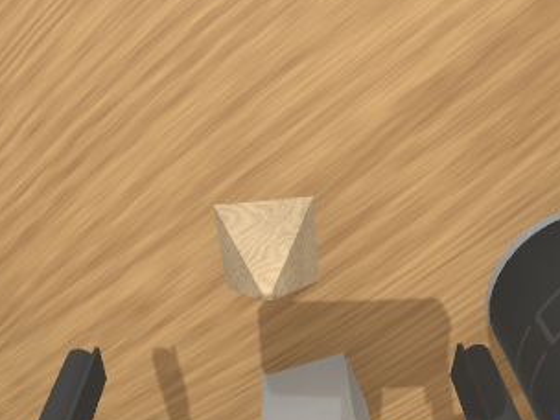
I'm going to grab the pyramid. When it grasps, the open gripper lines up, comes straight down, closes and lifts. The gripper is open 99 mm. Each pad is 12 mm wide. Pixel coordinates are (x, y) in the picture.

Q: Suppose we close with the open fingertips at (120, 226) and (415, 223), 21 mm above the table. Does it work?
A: No.
